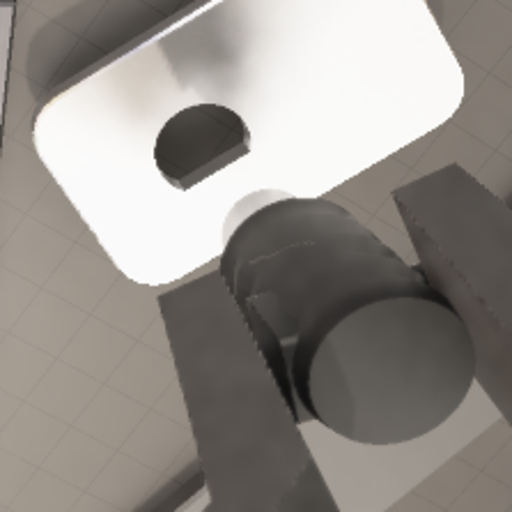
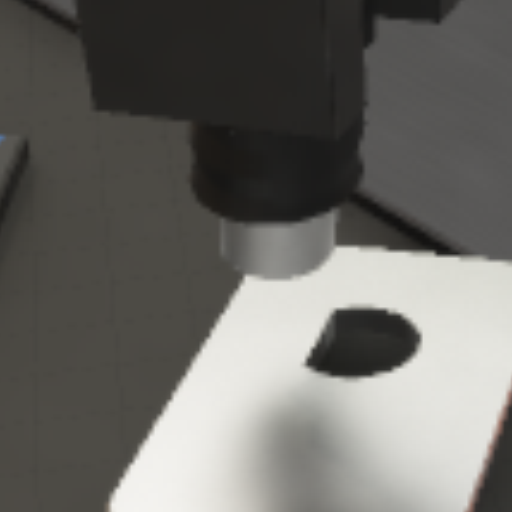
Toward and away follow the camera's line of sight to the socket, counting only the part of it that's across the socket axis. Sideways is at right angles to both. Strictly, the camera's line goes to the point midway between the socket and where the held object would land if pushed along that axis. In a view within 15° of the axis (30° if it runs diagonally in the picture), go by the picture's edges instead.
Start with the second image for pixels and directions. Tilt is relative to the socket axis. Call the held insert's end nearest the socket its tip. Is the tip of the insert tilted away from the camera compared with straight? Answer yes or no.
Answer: yes
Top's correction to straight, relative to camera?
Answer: 7° away from the camera.
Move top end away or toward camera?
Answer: away
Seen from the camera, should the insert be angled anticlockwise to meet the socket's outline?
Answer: Yes
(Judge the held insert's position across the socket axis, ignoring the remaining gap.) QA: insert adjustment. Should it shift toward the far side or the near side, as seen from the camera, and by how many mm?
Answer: Near side, 1 mm
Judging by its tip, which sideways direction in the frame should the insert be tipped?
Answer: Right
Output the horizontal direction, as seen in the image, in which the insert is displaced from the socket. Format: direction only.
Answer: left
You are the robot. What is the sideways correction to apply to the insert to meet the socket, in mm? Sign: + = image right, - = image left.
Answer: +8 mm
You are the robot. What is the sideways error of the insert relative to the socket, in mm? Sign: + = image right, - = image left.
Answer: -8 mm
